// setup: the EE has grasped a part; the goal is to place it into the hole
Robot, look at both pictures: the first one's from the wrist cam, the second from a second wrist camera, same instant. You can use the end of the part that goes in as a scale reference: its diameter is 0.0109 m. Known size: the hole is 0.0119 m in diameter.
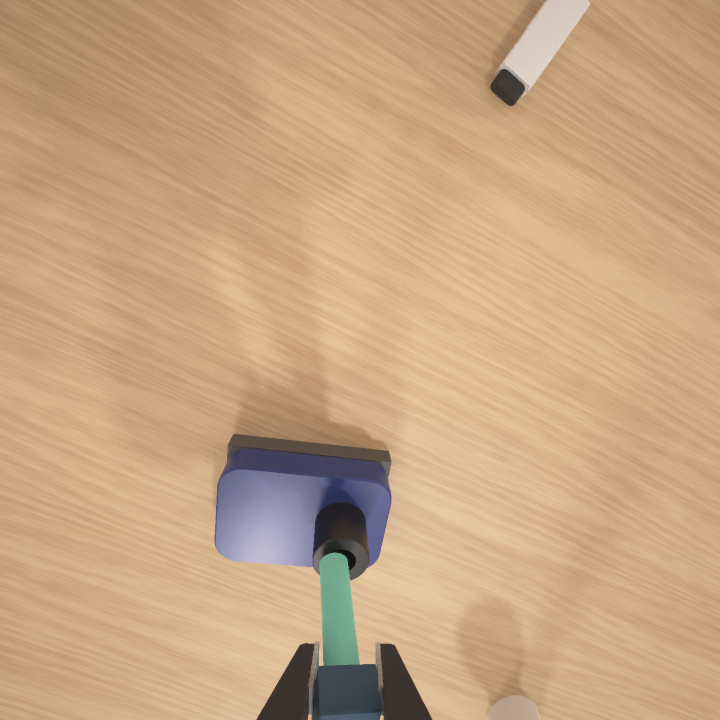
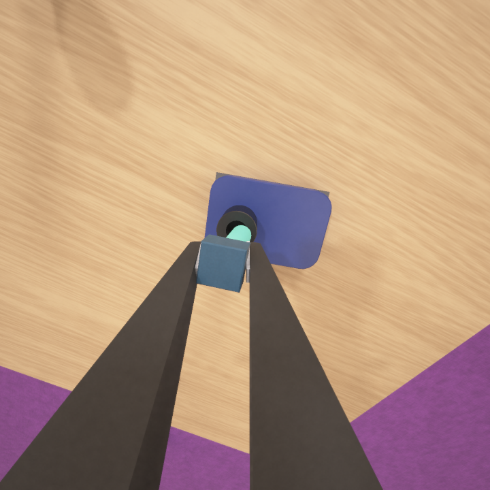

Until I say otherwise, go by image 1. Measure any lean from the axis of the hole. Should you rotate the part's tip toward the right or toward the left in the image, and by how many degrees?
Toward the right, 4°
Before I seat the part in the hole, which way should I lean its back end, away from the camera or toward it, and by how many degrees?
Toward the camera, by 2 degrees.
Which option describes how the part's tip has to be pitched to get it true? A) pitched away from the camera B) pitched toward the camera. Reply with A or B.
A
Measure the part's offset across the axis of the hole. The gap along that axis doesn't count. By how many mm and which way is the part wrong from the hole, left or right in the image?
3 mm left
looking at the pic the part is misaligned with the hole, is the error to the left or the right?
to the left
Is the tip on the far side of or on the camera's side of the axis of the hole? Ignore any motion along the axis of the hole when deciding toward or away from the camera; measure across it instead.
Camera's side
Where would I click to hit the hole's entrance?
(341, 561)
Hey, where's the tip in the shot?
(333, 561)
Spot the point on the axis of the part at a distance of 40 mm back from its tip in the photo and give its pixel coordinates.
(342, 677)
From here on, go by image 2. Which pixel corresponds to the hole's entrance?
(236, 231)
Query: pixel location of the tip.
(241, 234)
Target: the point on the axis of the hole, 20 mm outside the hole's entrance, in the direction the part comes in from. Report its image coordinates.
(232, 241)
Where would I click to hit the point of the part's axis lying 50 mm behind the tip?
(222, 265)
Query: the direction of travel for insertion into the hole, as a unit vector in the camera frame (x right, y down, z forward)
[0.06, -0.30, 0.95]
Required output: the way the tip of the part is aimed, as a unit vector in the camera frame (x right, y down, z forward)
[0.13, -0.26, 0.96]
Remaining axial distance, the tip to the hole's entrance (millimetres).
2 mm
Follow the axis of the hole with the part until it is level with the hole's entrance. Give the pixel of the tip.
(241, 234)
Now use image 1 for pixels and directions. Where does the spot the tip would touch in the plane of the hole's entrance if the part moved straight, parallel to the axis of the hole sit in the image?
(333, 558)
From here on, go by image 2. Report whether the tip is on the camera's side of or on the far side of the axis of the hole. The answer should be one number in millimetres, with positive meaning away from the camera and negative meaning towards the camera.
+1
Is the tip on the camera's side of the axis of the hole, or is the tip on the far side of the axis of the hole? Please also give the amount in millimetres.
Far side, 1 mm
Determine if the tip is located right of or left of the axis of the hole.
Right
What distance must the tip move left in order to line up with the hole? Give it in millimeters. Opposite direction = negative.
+3
